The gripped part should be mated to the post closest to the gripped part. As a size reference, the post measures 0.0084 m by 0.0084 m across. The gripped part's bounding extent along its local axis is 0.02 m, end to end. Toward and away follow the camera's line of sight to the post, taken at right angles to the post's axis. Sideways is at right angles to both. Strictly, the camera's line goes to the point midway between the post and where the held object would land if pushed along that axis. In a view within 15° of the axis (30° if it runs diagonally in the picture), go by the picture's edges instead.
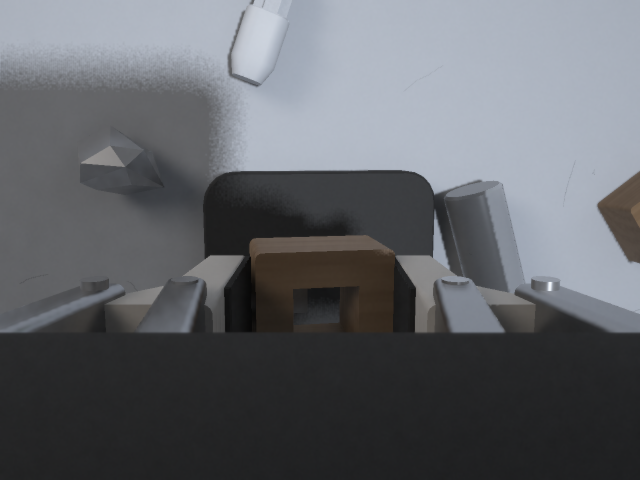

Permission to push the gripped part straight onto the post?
Not yet. Shift the gripped part 4.7 mm left and 3.5 mm to the far side. Then slide it straight on.

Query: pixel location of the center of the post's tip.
(292, 298)

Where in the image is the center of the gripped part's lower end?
(311, 296)

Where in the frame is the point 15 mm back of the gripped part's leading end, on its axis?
(322, 313)

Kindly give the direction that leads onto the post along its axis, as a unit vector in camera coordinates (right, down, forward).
[-0.17, -0.16, 0.97]

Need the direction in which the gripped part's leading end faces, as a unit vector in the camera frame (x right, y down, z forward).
[-0.18, -0.16, 0.97]

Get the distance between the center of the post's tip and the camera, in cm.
16.4 cm

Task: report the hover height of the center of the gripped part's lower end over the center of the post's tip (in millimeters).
18.1 mm

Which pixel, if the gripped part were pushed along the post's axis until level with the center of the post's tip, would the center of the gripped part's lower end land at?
(301, 279)

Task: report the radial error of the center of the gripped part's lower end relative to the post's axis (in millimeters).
5.9 mm
